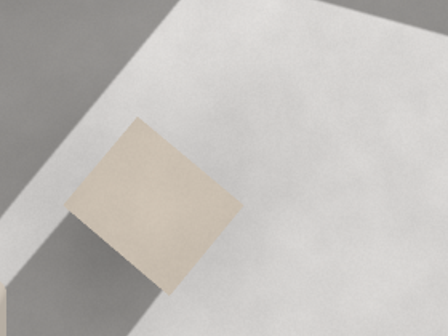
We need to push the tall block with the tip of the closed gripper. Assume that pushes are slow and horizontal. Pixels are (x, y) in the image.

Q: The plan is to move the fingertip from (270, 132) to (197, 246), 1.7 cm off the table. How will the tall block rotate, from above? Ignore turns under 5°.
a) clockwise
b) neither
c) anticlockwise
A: a
